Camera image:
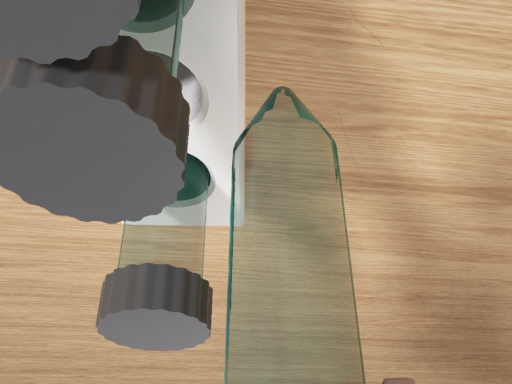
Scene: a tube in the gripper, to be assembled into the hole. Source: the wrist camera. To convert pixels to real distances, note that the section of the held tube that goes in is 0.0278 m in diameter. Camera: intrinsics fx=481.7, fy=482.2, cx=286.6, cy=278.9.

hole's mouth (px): (153, 98)
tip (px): (282, 96)
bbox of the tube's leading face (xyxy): [270, 86, 294, 106]
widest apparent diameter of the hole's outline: 103 px
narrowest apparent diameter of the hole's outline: 75 px
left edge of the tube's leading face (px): (270, 95)
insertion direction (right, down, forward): [-0.03, -0.88, 0.48]
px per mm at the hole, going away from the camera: 2.7
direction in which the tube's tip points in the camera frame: [-0.03, -0.85, 0.52]
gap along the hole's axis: 5.4 mm
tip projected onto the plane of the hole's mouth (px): (281, 83)
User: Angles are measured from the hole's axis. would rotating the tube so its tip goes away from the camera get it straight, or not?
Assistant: no
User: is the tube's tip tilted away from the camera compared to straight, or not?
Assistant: yes
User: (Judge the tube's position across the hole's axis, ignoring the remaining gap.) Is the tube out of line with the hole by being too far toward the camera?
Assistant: Yes
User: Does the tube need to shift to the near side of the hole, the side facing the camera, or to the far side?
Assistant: far
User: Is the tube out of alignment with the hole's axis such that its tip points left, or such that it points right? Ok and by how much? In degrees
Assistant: 1° right
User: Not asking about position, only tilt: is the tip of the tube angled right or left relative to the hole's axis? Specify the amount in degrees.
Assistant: 1° right
